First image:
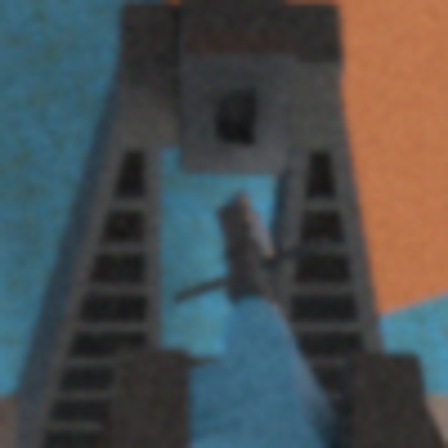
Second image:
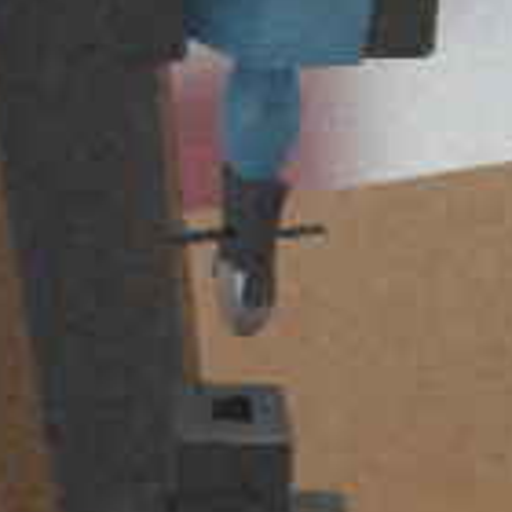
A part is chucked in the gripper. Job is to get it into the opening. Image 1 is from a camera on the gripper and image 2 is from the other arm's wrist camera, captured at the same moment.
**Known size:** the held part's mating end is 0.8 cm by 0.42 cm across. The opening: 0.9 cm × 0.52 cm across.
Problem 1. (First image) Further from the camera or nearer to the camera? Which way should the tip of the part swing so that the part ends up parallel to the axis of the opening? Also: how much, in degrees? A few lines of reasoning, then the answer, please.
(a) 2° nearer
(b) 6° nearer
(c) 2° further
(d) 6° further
If it were straight, the part would be seen about 37° from end-on
It's seen about 43° from end-on
Its tail end leans 43 - 37 = 6° further from the camera, so its tip points nearer to the camera
Answer: d
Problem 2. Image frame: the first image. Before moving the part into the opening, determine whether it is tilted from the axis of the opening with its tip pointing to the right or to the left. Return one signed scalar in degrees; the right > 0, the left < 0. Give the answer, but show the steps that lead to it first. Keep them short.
Tip at x=240, y=203
30 mm back along its center line: x=264, y=390
If it were straight, that would be at x=252, y=372
The difference has a component of 10.8 px to the right
At about 9.22 px/mm, that's 10.8 / 9.22 = 1.2 mm
Its tail end leans asin(1.2 / 30) = 2° that way, so its tip points to the left
Answer: -2
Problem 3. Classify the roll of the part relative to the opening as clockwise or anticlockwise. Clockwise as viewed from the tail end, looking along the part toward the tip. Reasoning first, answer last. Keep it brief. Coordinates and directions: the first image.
Across its tip, its midline runs from x=232, y=206 to x=248, y=200
Matched to the opening, that would run from x=231, y=203 to x=248, y=203
So it's rolled about 25° anticlockwise
Answer: Anticlockwise
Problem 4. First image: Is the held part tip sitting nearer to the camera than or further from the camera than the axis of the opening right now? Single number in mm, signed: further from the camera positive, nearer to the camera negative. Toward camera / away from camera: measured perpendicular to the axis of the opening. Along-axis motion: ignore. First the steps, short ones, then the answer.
The first image: tip at x=240, y=203, opening at x=236, y=118
The second image: tip at x=238, y=330, opening at x=231, y=408
Let g be the gap along the axis, d the offset away from the first image's camera, and s the offset to the right in the first image
s ≈ -0.3 mm
In the first image it looks 10.4 mm out along the axis: 0.56 g + 0.83 d = 10.4
In the second image it looks 9.1 mm out along the axis: 0.92 g - 0.38 d + 0.06 s = 9.1
Solving: g = 11.8 mm, d = 4.6 mm
Answer: 4.6
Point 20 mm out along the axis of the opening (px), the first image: x=243, y=214
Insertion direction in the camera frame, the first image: [-0.02, -0.69, 0.73]
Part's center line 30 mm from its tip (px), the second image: x=265, y=61
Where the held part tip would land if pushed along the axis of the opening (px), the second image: x=234, y=423
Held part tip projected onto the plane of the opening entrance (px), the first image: x=236, y=148
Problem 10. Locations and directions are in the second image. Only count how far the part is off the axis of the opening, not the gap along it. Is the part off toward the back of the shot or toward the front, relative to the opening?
Toward the front
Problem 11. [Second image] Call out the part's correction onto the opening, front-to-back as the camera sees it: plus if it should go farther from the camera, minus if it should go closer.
+4.6 mm
